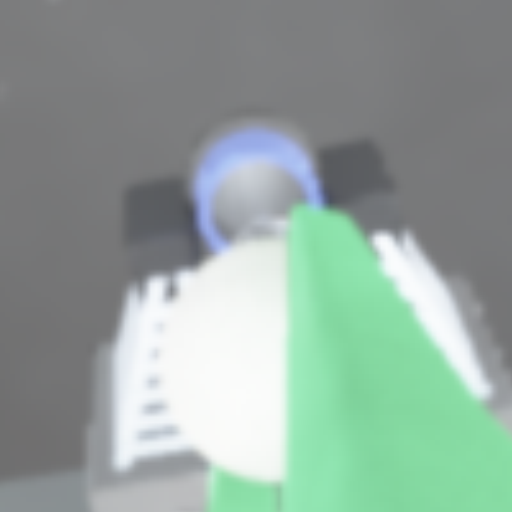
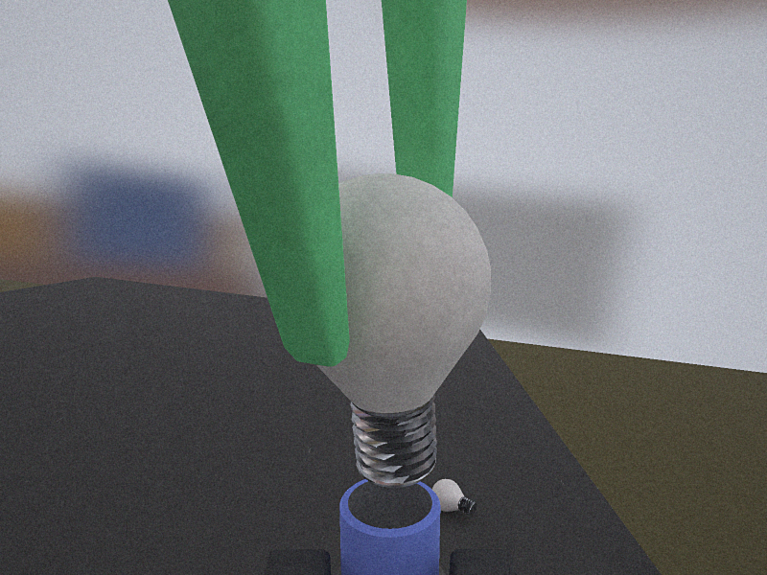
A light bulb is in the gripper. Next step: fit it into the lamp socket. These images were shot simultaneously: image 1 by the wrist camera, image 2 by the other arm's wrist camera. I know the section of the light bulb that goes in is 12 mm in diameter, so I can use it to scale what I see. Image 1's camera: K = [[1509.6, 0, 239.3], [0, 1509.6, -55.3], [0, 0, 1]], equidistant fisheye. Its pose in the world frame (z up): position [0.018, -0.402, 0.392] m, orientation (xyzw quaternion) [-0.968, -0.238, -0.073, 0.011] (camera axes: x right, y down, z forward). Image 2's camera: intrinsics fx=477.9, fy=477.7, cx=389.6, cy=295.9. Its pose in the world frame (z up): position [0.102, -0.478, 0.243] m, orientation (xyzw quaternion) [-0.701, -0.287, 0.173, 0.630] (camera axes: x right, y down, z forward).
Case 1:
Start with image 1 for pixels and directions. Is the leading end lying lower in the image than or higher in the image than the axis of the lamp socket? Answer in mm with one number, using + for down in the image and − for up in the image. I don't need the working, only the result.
+3.9
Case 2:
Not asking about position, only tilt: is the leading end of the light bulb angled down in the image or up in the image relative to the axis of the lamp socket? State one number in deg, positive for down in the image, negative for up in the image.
-8
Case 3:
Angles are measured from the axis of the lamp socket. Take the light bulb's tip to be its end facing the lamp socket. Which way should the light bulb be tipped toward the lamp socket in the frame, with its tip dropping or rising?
dropping
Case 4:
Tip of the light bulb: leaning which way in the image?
Right
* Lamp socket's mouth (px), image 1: (259, 209)
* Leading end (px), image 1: (277, 256)
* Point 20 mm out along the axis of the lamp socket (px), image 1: (268, 250)
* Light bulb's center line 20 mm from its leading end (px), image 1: (281, 328)
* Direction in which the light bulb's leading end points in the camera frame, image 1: [0.00, -0.21, 0.98]
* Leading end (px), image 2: (396, 461)
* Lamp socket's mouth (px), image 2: (390, 500)
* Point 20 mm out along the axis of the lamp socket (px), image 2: (390, 380)
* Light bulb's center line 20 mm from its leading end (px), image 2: (388, 336)
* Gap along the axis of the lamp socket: 9.1 mm
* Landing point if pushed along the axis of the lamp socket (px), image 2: (396, 517)
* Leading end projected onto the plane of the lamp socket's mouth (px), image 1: (273, 237)
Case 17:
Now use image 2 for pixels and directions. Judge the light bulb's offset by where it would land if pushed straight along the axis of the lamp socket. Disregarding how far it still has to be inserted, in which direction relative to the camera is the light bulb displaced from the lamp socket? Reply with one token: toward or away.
toward
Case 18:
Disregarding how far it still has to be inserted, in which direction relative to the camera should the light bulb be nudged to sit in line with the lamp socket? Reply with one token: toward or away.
away
